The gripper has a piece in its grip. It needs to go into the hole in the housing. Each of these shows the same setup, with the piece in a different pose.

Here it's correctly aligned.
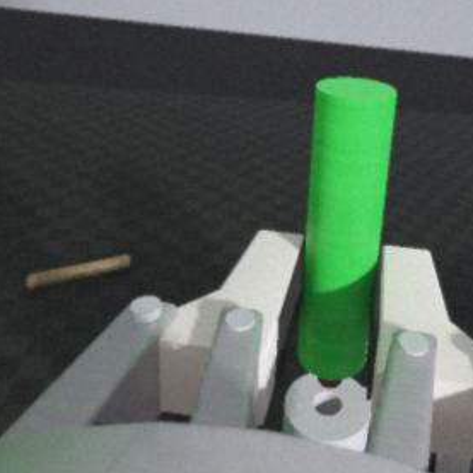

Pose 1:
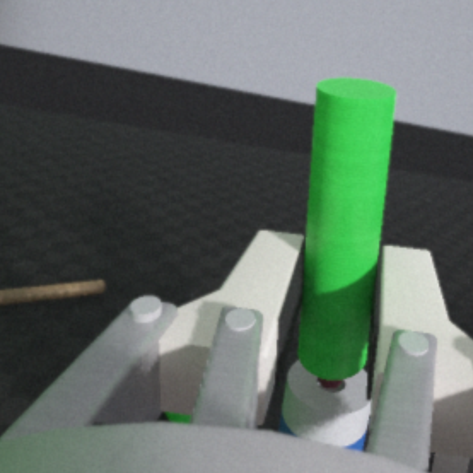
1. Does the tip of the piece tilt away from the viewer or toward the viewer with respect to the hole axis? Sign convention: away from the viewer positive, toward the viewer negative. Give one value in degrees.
8

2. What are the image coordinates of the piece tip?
(329, 379)

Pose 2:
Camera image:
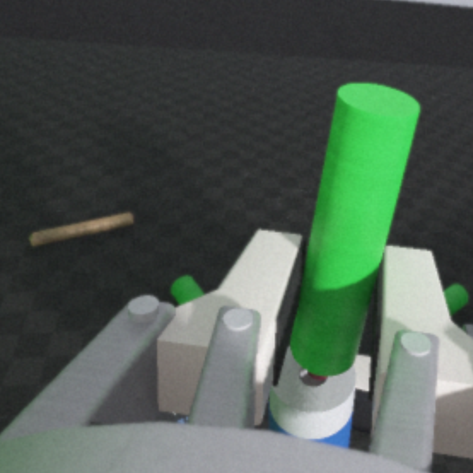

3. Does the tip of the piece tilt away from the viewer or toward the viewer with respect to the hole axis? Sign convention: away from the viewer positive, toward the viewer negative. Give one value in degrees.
0

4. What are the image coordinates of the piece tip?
(318, 370)

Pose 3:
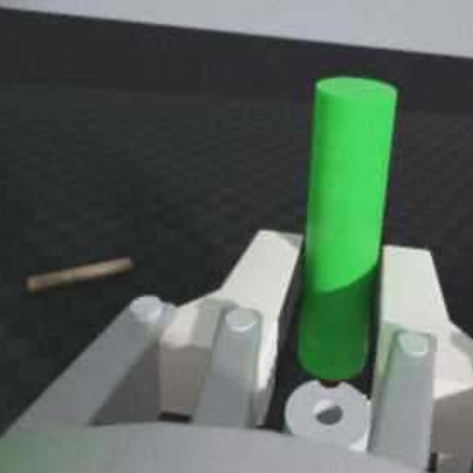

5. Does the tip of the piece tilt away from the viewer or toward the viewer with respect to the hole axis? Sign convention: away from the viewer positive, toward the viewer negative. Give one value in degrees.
0

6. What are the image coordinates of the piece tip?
(329, 379)

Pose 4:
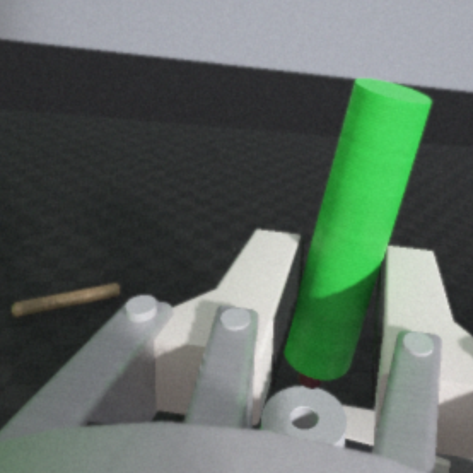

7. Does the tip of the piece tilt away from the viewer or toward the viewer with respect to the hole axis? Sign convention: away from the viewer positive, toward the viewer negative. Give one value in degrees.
1

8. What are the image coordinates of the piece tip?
(309, 379)

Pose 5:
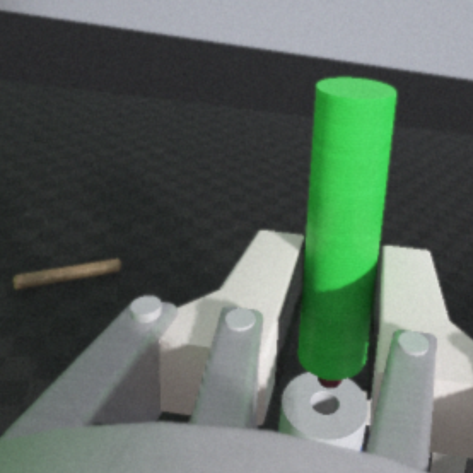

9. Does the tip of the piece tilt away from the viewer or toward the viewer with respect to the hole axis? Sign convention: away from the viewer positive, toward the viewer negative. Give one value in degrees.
2

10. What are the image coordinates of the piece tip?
(329, 379)

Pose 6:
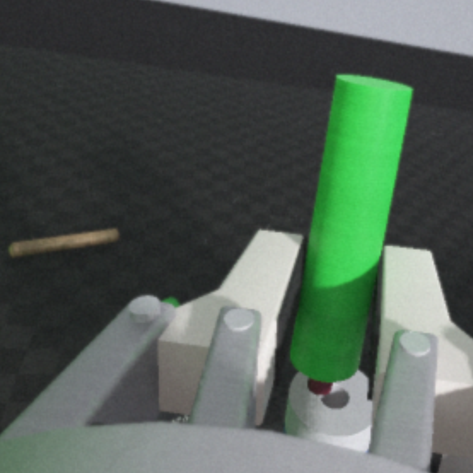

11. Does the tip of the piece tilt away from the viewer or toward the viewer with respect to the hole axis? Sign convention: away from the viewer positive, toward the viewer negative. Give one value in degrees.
-8

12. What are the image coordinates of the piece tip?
(319, 387)

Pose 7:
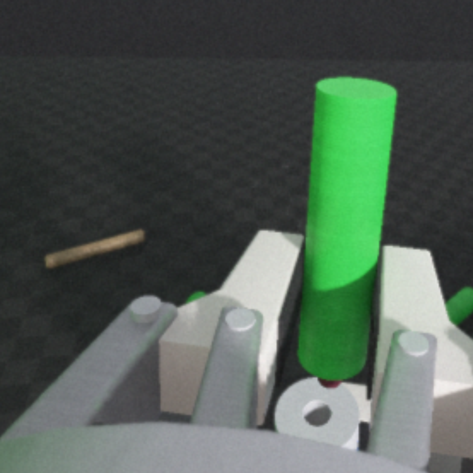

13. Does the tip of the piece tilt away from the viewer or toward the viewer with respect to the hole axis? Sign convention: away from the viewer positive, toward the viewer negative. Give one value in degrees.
-6

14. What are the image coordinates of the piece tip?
(329, 379)
